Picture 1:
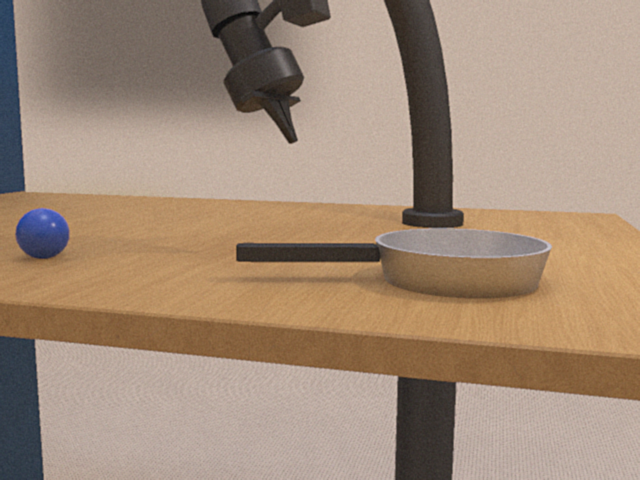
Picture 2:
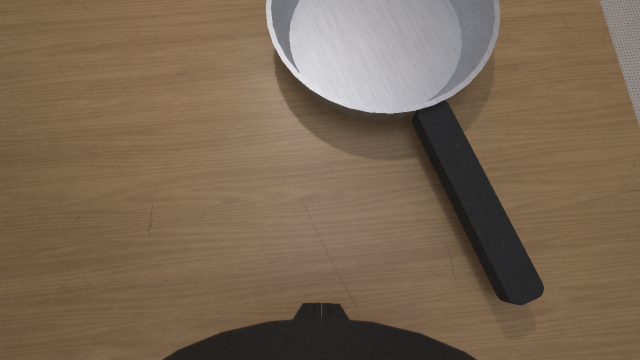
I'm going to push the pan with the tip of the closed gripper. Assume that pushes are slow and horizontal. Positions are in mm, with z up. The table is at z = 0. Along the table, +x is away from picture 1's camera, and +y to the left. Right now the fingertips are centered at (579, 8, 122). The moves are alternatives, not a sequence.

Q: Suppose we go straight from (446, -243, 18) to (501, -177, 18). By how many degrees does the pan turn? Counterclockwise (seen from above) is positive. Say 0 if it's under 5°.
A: 24

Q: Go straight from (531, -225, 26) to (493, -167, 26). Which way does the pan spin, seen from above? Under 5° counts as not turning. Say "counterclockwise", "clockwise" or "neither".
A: neither

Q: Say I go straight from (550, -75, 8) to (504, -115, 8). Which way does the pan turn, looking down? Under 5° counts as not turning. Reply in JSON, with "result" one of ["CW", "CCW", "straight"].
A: {"result": "straight"}
